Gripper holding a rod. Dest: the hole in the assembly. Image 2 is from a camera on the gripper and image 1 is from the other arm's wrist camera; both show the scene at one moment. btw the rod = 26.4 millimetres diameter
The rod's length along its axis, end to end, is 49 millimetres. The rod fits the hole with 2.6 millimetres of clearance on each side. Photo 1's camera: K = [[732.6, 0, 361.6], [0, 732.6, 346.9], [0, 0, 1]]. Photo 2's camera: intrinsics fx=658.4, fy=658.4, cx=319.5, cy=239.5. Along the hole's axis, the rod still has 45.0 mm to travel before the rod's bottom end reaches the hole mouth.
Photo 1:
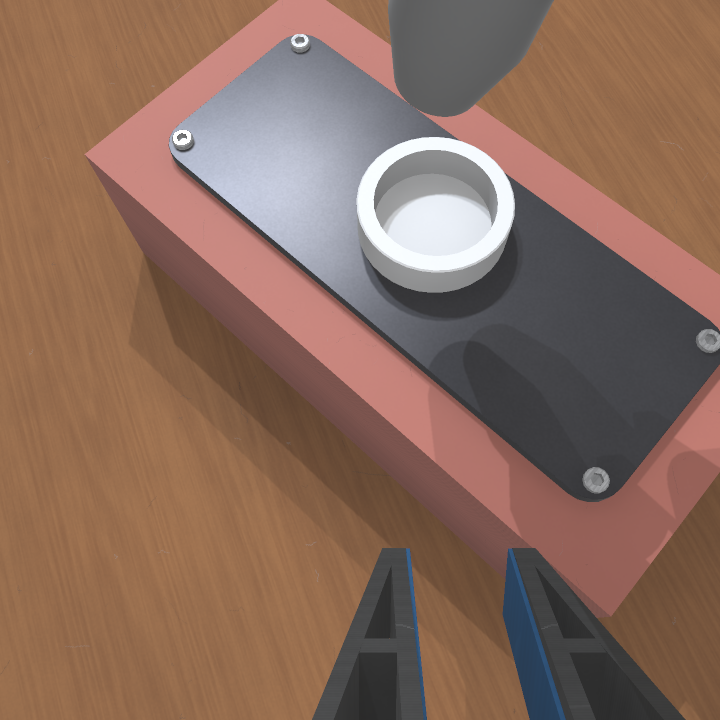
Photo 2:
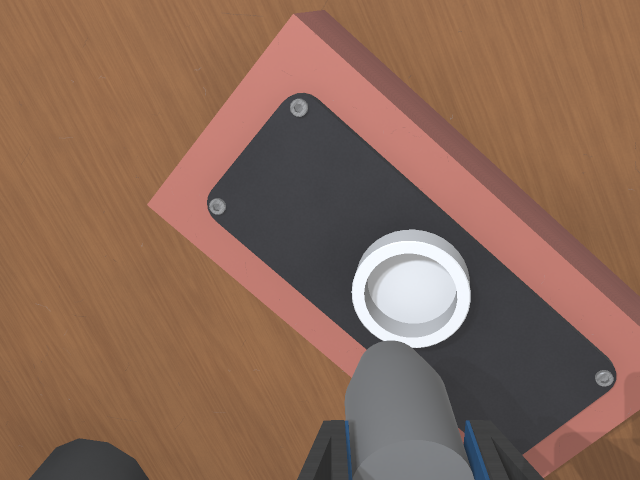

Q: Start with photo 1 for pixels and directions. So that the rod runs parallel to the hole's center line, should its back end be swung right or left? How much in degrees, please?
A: 10° left
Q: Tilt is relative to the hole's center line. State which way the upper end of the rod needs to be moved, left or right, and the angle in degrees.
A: Left, 10 degrees
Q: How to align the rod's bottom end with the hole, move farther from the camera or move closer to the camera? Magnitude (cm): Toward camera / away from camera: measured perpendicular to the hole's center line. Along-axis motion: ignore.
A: 0.16 cm farther
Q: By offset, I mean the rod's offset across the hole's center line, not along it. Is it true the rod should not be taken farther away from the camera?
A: No
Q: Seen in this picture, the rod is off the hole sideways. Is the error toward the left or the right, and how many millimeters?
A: Toward the left, 3.0 mm
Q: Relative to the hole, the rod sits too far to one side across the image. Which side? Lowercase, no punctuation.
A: left
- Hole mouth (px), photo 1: (435, 201)
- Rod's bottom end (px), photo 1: (437, 79)
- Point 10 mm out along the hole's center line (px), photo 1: (438, 178)
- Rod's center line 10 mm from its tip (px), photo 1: (451, 42)
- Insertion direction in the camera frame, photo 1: [0.01, 0.37, 0.93]
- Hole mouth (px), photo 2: (410, 296)
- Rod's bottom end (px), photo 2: (389, 368)
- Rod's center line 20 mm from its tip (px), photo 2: (397, 410)
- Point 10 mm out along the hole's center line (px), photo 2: (408, 309)
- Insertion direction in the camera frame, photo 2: [0.18, -0.34, 0.92]
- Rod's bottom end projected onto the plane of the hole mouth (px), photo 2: (400, 299)
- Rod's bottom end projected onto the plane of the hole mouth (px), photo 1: (423, 205)
